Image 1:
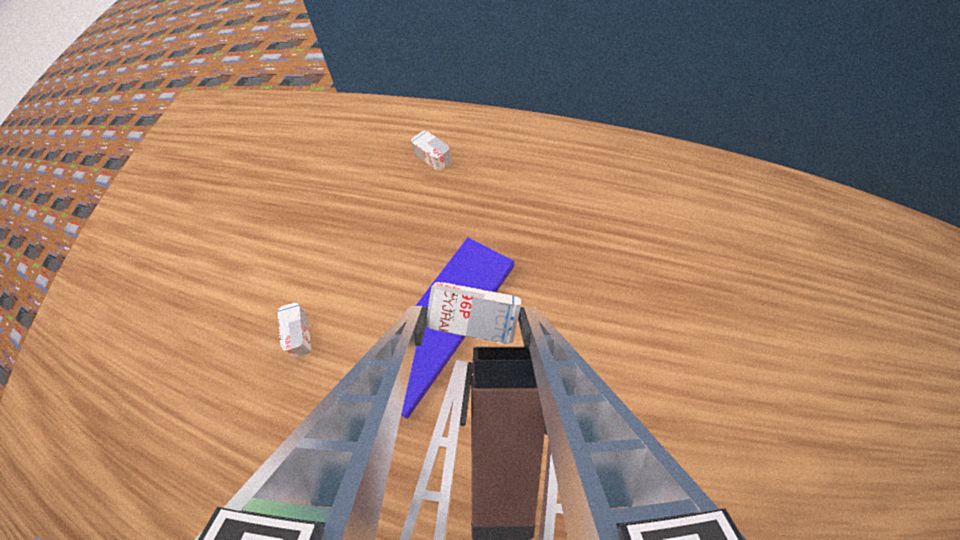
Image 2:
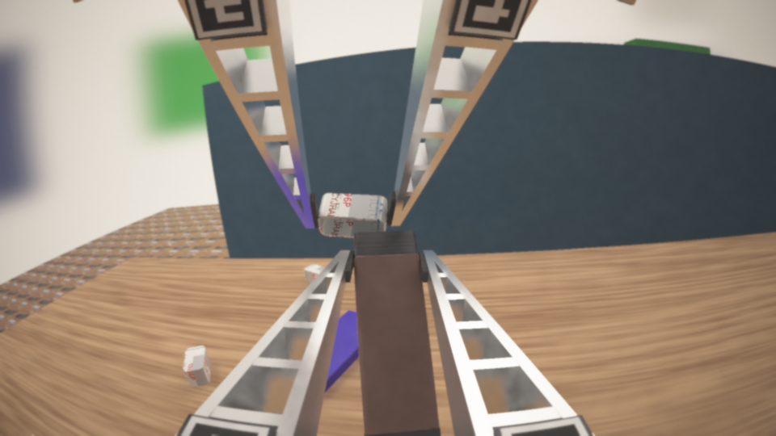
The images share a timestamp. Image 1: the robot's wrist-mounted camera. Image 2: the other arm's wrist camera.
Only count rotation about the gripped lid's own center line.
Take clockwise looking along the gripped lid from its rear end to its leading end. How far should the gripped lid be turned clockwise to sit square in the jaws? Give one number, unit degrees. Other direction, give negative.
-5

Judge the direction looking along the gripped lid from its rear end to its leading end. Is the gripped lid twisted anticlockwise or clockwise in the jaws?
Clockwise

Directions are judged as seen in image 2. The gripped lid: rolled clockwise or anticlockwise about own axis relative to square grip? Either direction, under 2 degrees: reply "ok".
Anticlockwise
